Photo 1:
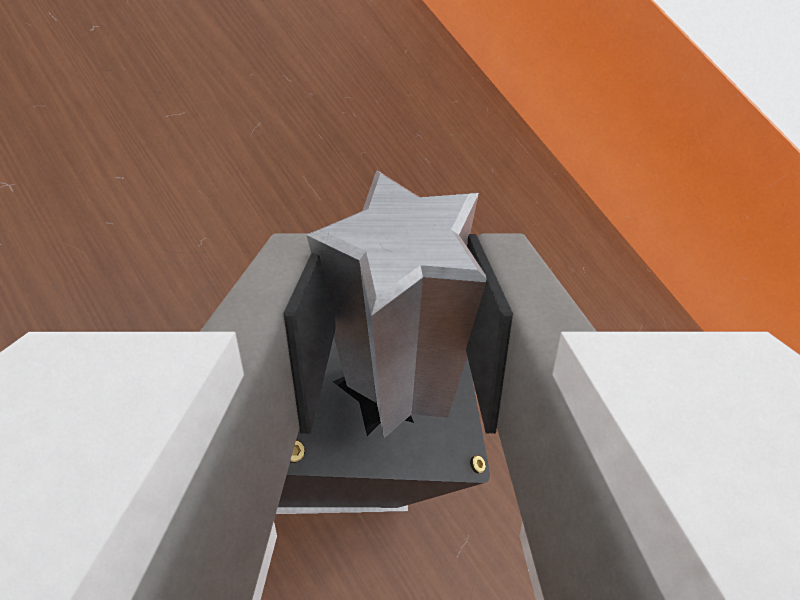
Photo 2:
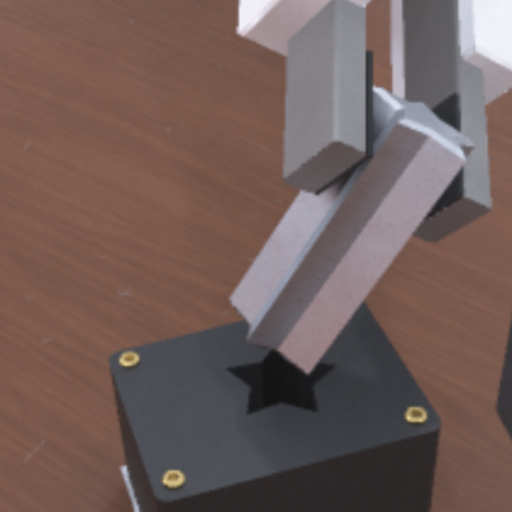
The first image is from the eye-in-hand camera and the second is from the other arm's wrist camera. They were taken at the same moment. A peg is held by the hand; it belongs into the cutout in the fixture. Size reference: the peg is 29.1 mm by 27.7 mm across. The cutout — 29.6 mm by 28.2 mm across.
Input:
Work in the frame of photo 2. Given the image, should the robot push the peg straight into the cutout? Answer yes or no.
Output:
No. Tilt the peg's rear end 32.6° to the left and 12.7° nearer to the camera, pivoting on its tip. Roll it 4.8° anticlockwise, as seen from its rear end. Move the peg 1.3 mm to the right and 3.6 mm nearer to the camera. Then slide it straight in.
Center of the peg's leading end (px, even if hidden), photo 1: [401, 387]
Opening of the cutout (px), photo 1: [378, 389]
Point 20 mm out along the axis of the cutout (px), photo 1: [417, 364]
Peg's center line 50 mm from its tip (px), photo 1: [403, 290]
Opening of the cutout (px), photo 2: [281, 379]
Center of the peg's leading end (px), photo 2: [275, 337]
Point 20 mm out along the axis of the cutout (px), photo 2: [279, 322]
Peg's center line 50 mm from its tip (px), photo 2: [386, 179]
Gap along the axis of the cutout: 11.9 mm
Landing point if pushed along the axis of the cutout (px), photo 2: [275, 369]
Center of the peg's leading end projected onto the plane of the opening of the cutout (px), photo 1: [379, 401]
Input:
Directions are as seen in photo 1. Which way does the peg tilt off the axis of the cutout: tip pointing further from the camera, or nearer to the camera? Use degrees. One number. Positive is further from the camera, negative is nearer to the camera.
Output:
30.1
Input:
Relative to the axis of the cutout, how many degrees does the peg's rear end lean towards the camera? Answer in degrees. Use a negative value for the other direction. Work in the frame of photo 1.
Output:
30.1
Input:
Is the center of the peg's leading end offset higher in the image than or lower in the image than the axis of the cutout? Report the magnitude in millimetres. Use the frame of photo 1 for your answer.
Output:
Lower, 3.2 mm
